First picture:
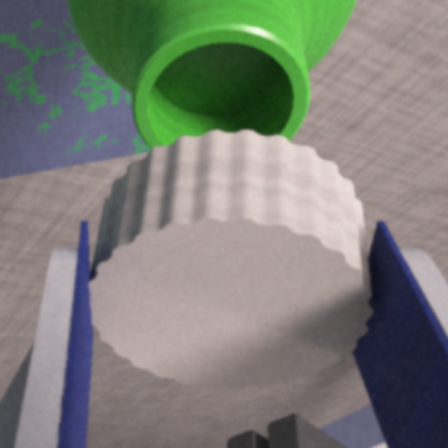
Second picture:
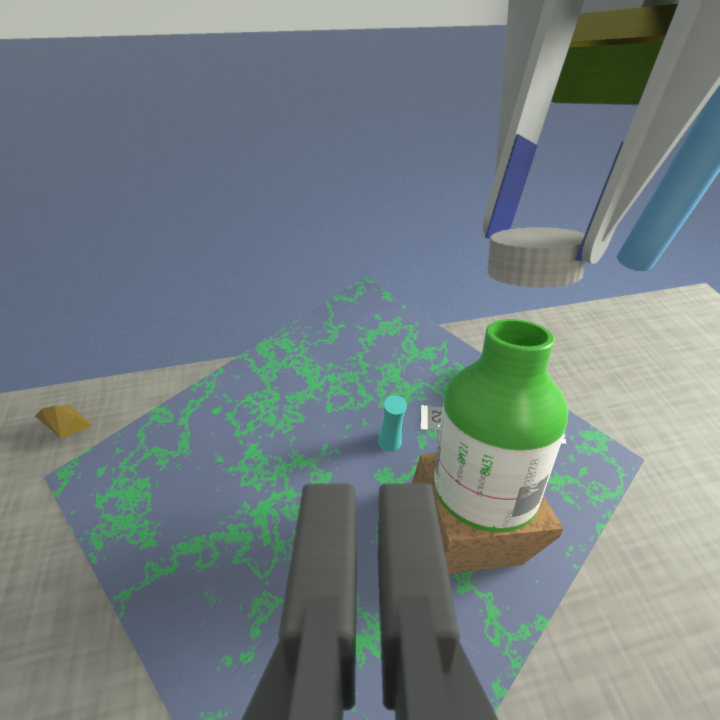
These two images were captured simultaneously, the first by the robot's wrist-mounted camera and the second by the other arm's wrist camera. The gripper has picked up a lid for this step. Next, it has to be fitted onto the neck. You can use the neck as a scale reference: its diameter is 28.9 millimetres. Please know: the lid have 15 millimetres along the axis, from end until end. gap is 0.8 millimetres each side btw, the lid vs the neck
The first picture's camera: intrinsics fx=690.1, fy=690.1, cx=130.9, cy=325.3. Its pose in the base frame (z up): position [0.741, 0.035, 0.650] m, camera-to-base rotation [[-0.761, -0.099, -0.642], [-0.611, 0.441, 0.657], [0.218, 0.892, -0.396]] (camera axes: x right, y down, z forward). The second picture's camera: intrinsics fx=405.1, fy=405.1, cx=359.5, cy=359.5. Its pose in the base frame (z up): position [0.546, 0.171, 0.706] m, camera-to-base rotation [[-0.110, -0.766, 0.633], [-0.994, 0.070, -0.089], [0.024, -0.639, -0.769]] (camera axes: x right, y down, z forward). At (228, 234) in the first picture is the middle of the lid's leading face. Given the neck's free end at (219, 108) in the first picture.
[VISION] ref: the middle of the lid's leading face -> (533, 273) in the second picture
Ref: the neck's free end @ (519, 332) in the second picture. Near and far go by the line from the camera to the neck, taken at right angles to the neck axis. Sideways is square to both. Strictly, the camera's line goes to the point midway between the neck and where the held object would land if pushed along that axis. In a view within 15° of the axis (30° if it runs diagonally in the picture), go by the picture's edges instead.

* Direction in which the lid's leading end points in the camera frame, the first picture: [0.11, -0.81, 0.58]
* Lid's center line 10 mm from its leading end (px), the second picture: (536, 248)
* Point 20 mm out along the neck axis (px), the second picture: (529, 290)
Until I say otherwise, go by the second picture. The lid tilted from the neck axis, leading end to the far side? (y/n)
No
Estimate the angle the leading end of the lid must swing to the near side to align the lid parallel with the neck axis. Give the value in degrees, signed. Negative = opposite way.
-2
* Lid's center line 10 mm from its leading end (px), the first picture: (226, 289)
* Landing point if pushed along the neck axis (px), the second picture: (519, 333)
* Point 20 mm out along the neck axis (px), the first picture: (225, 194)
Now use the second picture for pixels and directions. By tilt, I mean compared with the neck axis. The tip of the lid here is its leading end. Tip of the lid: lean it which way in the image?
Left
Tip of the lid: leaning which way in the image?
Right
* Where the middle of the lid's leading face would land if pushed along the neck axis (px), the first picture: (220, 108)
